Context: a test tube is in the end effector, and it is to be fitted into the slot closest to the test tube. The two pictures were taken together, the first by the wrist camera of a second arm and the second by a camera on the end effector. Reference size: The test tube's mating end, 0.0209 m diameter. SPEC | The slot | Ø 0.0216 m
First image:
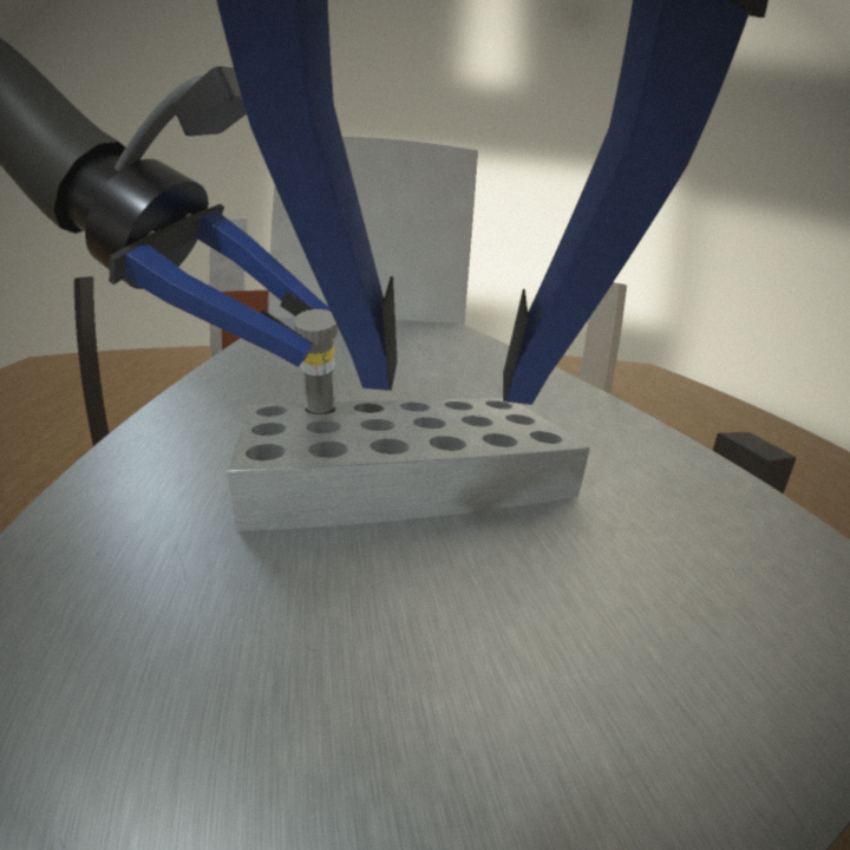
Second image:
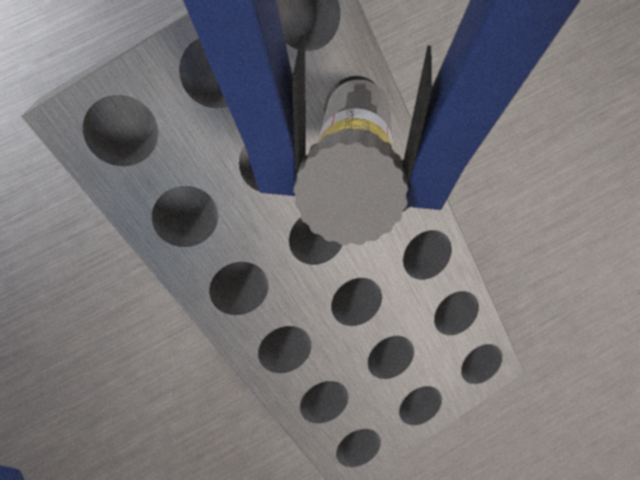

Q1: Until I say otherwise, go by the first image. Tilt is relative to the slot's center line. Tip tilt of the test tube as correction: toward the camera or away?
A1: As correction, the tip should be tilted 24° toward the camera.
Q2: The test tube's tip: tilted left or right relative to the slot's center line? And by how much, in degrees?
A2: 3 degrees right
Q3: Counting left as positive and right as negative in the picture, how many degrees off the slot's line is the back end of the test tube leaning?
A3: 3°
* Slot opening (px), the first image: (320, 409)
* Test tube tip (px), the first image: (320, 403)
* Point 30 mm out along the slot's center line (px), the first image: (320, 366)
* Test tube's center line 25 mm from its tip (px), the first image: (318, 374)
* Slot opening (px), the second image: (354, 108)
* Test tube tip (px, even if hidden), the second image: (358, 110)
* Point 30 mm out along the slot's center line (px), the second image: (391, 125)
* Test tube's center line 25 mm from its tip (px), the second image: (356, 136)
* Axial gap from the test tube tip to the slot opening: 4 mm
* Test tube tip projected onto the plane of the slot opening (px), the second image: (354, 108)
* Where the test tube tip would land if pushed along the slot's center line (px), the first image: (320, 409)
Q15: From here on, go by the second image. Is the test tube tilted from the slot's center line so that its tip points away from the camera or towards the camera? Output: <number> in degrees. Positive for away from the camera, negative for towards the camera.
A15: 18
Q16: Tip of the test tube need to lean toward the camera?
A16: Yes
